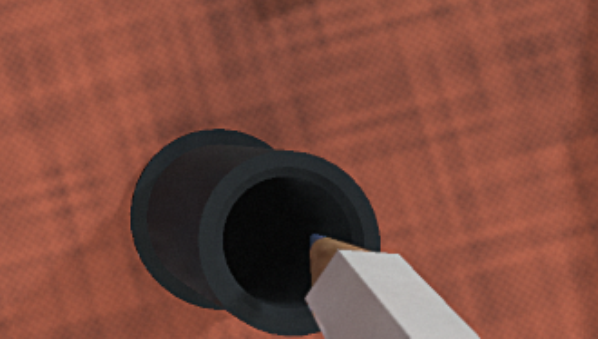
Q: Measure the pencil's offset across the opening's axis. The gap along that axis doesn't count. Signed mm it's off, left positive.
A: -2.6 mm
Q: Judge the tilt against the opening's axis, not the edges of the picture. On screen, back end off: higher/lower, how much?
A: Lower, 9°
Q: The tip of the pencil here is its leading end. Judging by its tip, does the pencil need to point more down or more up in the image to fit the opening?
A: down
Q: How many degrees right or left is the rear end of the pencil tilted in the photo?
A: 3° left.
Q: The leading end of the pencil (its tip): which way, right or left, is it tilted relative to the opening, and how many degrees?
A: Right, 3°
